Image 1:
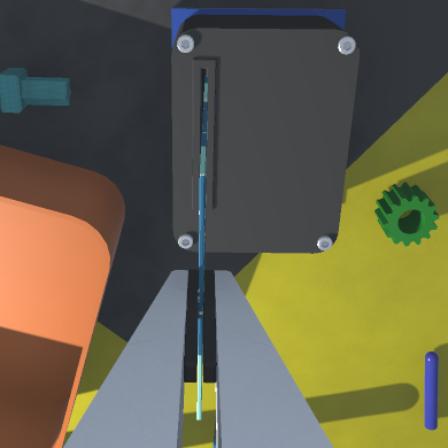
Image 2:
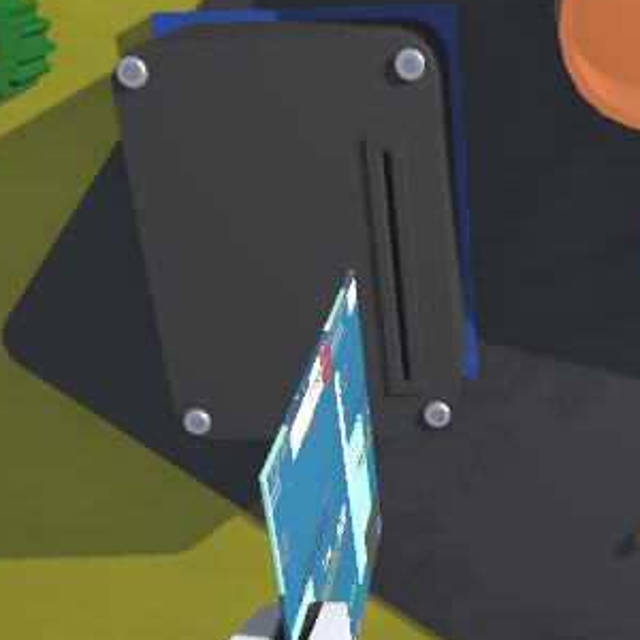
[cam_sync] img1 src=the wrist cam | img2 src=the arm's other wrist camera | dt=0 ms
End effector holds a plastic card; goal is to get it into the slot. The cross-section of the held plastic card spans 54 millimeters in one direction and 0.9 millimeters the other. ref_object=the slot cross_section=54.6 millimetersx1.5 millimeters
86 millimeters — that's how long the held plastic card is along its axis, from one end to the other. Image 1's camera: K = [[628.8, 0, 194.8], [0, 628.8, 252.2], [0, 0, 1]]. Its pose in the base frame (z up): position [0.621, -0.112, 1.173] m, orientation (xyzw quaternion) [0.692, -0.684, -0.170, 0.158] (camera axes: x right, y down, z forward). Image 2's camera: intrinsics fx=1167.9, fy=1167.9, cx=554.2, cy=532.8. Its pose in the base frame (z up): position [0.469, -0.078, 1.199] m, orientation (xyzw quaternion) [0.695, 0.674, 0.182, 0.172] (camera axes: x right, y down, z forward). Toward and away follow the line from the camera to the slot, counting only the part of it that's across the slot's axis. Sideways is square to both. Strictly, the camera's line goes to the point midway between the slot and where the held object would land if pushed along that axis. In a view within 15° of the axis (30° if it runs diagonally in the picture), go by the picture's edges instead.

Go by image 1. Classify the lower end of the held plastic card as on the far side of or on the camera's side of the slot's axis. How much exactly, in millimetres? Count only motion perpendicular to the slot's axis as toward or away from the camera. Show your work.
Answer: Image 1: tip at x=205, y=164, slot at x=203, y=138
Image 2: tip at x=366, y=406, slot at x=395, y=273
Let g be the gap along the axis, d the offset away from image 1's camera, and s the offset to the right in image 1
s ≈ 0.9 mm
In image 1 it looks 7.8 mm out along the axis: 0.29 g + 0.96 d - 0.01 s = 7.8
In image 2 it looks 26.1 mm out along the axis: 0.3 g - 0.88 d + 0.37 s = 26.1
Solving: g = 58.2 mm, d = -9.4 mm
Answer: 9.4 mm to the camera's side
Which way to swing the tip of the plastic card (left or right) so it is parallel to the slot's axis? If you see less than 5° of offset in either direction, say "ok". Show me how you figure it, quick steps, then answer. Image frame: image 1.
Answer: Tip at x=205, y=164
50 mm back along its center line: x=203, y=230
If it were straight, that would be at x=204, y=231
The difference has a component of 1.2 px left
At about 4.16 px/mm, that's 1.2 / 4.16 = 0.3 mm
Its tail end leans asin(0.3 / 50) = 0° that way
Answer: ok
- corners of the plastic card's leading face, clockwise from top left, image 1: x=205, y=80, x=208, y=80, x=205, y=238, x=202, y=238
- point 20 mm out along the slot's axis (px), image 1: x=203, y=154
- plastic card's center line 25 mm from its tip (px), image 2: x=350, y=461
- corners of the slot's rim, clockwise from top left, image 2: x=382, y=158, x=388, y=158, x=408, y=378, x=402, y=378
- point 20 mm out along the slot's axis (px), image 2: x=387, y=299
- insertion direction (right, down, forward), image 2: [-0.02, -0.48, 0.88]
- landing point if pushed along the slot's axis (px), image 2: x=395, y=311
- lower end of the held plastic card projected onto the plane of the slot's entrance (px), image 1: x=206, y=115
